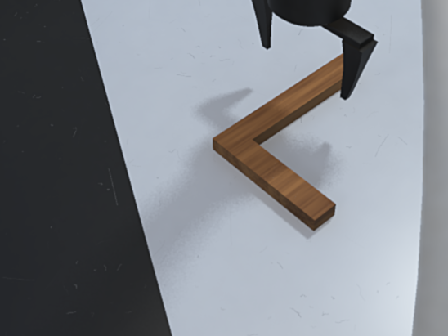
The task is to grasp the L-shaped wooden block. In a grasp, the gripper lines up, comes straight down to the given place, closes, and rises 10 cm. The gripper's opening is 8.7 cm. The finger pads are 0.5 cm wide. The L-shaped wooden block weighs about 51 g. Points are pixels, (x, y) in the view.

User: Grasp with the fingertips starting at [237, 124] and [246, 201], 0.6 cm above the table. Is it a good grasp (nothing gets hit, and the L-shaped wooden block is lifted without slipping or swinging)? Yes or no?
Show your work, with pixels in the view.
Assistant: Way in: clear.
The fingers overlap it by 0.8 cm from their tips.
They meet a corner or a slope.
That's too steep for friction to hold.
Answer: No
